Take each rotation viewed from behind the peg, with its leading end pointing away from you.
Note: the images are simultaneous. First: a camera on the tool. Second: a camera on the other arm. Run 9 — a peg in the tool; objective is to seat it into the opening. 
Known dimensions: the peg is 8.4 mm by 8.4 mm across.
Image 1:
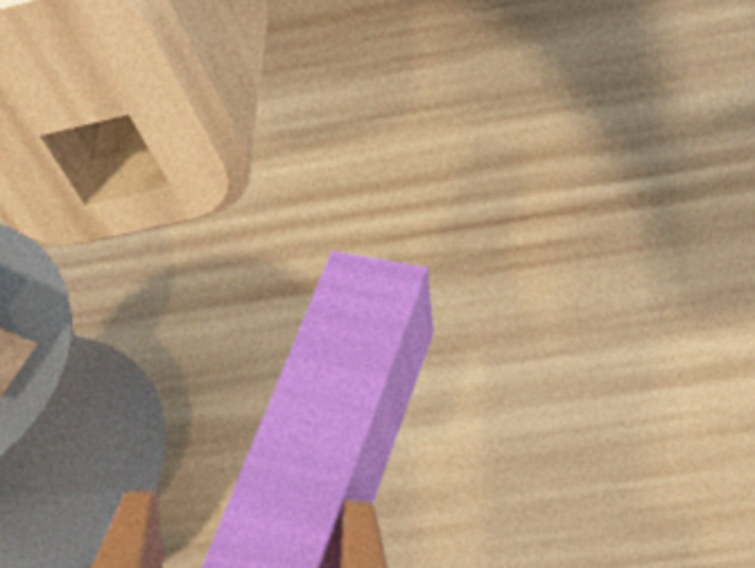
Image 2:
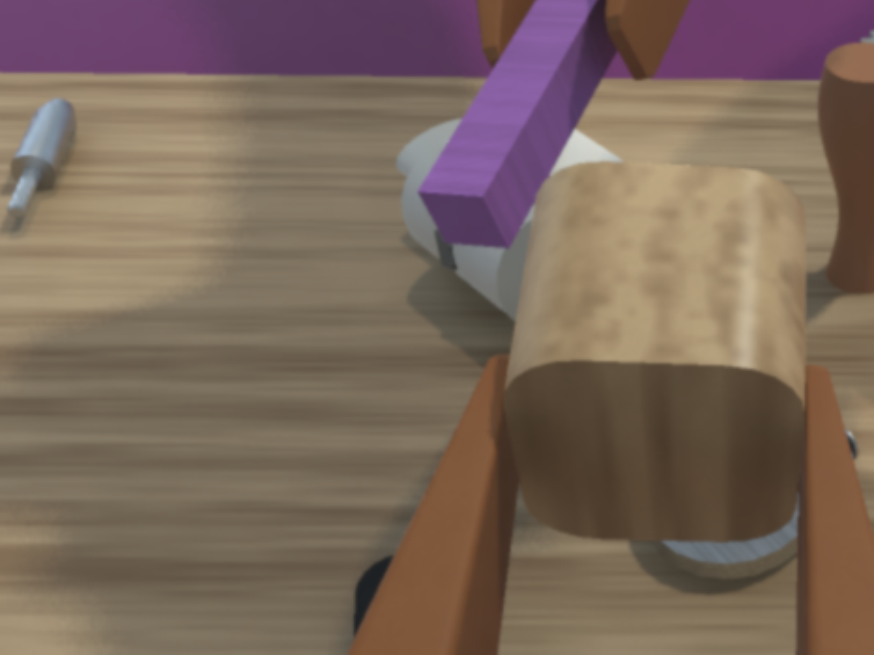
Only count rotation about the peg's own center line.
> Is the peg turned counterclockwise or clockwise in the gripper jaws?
Counterclockwise
